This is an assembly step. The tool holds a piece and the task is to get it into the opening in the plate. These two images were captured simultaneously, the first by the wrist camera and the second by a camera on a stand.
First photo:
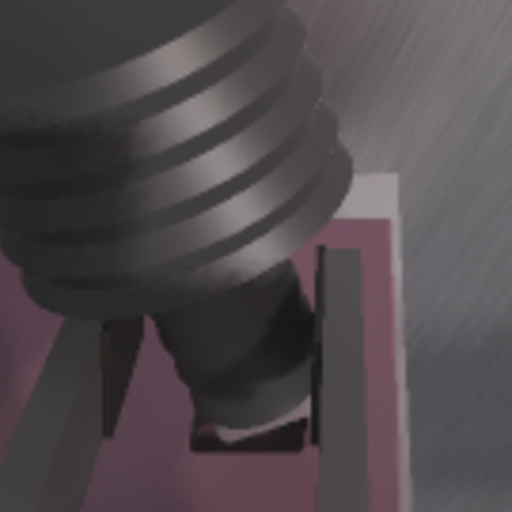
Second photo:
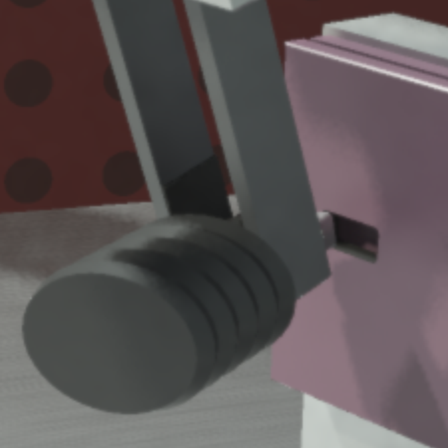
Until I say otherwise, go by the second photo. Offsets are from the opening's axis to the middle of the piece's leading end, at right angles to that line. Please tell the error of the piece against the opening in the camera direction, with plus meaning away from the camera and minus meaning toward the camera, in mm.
+3 mm
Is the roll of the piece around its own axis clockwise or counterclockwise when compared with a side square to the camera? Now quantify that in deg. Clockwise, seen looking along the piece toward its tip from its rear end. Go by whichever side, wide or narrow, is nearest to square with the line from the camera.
26° clockwise
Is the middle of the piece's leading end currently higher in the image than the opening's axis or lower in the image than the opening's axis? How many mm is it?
4 mm higher
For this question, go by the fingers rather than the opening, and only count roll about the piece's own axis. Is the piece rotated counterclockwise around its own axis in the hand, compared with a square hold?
Yes
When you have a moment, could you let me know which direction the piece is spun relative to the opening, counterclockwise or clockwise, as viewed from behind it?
Counterclockwise
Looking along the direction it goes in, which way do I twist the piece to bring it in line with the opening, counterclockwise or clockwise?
Twist it 12° clockwise.
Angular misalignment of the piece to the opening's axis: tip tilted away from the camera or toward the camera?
Away
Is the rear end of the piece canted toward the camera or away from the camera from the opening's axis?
Toward
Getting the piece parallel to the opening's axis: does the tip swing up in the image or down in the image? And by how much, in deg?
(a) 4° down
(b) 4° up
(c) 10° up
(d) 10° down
d
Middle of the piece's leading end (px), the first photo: (275, 404)
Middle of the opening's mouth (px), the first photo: (248, 427)
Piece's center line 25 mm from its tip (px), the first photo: (207, 256)
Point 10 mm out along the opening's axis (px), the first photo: (242, 379)
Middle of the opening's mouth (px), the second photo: (349, 236)
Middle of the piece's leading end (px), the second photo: (302, 228)
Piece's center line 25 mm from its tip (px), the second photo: (225, 274)
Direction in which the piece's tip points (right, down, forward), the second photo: [0.42, -0.34, 0.84]
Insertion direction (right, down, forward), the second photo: [0.62, -0.22, 0.75]
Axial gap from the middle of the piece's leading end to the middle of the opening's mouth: 8 mm
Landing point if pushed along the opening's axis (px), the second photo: (334, 220)
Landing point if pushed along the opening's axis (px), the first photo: (279, 443)
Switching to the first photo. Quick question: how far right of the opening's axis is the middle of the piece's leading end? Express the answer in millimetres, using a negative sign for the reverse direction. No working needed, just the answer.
3
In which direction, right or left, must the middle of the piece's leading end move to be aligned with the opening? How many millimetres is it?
3 mm left
